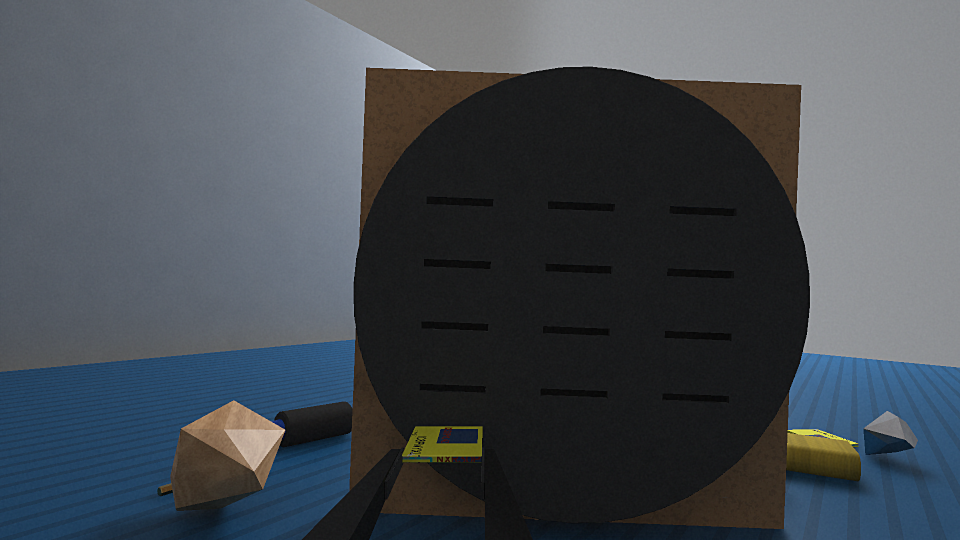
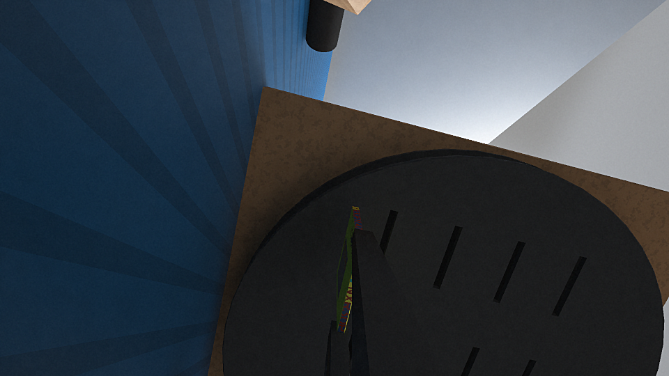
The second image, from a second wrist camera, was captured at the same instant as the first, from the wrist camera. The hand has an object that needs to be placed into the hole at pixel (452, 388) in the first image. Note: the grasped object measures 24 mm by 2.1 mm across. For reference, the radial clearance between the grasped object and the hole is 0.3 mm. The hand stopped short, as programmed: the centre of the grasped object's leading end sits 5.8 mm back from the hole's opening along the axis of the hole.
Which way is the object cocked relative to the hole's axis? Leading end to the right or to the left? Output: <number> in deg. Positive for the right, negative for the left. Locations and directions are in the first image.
0

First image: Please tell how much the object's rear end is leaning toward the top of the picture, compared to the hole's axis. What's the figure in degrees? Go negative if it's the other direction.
0

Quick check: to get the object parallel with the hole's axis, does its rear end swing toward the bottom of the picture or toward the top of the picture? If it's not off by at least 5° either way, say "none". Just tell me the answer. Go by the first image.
none

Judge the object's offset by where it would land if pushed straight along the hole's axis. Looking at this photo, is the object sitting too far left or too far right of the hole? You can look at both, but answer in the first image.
It's sitting too far left.

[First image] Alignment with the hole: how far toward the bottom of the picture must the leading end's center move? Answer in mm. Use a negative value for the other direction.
-13.4

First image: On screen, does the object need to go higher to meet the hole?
Yes

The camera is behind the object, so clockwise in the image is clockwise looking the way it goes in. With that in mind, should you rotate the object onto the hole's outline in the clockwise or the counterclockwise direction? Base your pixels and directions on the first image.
Rotate it in the clockwise direction.

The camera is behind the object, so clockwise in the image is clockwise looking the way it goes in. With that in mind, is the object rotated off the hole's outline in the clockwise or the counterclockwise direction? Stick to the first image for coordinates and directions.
It's rotated off in the counterclockwise direction.

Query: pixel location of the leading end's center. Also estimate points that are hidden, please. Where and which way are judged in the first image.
[448, 429]

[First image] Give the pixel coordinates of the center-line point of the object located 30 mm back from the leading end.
[442, 457]

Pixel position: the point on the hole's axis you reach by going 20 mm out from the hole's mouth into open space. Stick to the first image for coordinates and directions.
[448, 401]

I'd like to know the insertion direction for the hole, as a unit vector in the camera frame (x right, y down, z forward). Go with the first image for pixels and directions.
[0.00, 0.00, 1.00]

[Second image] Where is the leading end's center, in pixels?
[347, 240]

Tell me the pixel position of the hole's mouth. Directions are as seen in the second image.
[384, 243]

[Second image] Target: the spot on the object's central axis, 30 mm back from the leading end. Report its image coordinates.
[350, 288]

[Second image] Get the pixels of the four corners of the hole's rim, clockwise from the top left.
[390, 209], [398, 211], [378, 275], [370, 273]

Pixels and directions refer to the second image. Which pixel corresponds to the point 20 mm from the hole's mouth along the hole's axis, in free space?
[392, 271]

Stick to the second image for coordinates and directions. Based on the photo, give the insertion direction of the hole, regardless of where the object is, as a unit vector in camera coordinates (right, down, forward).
[0.00, -0.29, 0.96]

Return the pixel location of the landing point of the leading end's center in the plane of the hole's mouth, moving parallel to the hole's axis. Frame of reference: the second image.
[347, 233]

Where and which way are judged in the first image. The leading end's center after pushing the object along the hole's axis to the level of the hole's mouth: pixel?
[450, 424]

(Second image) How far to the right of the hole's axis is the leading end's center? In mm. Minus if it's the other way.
-12.0

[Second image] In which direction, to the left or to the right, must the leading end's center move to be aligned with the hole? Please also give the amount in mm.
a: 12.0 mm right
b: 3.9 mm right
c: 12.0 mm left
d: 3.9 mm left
a
